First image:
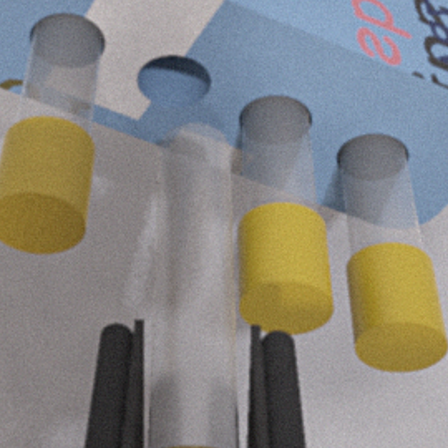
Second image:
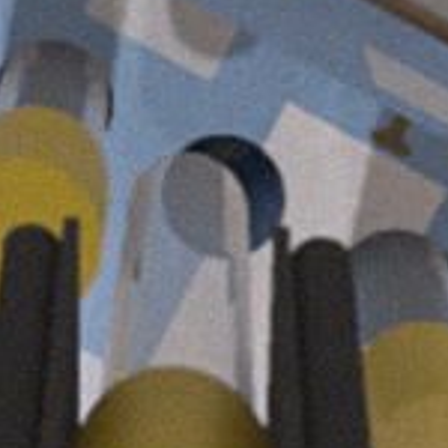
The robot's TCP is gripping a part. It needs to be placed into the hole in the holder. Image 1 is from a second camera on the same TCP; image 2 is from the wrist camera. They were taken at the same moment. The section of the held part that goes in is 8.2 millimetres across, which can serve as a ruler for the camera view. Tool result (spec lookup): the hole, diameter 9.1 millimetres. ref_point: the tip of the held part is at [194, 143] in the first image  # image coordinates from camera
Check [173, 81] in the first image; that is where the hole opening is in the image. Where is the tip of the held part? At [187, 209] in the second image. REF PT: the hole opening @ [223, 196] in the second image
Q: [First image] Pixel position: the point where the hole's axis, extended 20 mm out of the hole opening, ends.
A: [167, 219]
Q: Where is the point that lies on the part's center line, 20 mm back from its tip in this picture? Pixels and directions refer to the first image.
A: [194, 301]
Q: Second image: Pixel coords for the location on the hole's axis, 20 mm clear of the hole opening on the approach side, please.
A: [229, 317]
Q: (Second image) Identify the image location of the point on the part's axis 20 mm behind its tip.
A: [180, 330]
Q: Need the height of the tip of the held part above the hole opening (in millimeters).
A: 7.9
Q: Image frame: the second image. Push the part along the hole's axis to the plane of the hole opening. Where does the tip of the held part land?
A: [187, 167]
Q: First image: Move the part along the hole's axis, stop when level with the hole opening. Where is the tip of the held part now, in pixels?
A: [195, 93]
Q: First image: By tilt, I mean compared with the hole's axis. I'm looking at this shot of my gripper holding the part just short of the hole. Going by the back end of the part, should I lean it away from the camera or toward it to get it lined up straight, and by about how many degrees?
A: Toward the camera, 2°
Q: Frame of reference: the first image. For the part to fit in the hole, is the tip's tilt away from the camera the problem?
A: No
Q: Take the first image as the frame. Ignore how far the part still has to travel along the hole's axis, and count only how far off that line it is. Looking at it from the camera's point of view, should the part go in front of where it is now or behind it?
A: front
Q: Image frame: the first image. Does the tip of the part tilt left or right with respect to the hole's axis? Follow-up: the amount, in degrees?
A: 1 degree left
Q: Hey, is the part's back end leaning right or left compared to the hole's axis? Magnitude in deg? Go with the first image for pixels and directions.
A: 1 degree right
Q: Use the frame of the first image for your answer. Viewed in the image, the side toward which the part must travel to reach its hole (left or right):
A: Left
